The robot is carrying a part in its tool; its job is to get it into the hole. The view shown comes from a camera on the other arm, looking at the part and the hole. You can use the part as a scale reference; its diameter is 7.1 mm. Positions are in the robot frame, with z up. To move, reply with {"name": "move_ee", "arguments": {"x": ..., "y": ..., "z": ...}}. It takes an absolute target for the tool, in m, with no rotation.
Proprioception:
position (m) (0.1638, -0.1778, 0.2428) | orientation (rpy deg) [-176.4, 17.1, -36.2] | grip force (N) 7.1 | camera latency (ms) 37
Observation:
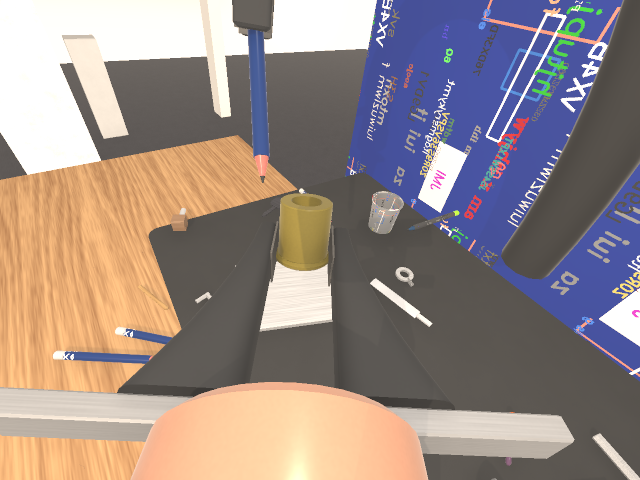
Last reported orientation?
[-176.4, 17.1, -36.2]
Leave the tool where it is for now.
{"name": "move_ee", "arguments": {"x": 0.1638, "y": -0.1778, "z": 0.2428}}
